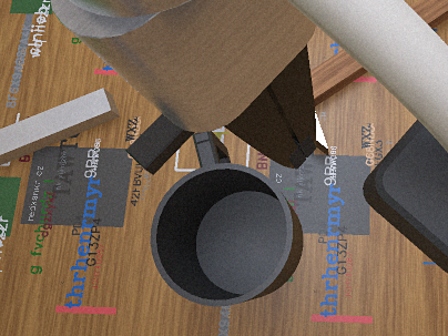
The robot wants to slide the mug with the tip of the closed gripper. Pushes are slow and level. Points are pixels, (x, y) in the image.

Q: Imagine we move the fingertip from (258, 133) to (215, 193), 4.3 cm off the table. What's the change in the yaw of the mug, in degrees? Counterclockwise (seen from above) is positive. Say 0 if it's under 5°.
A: 29
